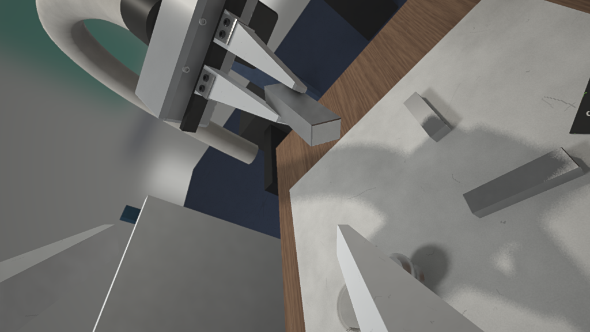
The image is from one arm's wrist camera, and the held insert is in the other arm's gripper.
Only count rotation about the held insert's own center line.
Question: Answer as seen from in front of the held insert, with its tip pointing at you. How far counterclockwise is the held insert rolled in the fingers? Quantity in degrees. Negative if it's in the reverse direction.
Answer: 32
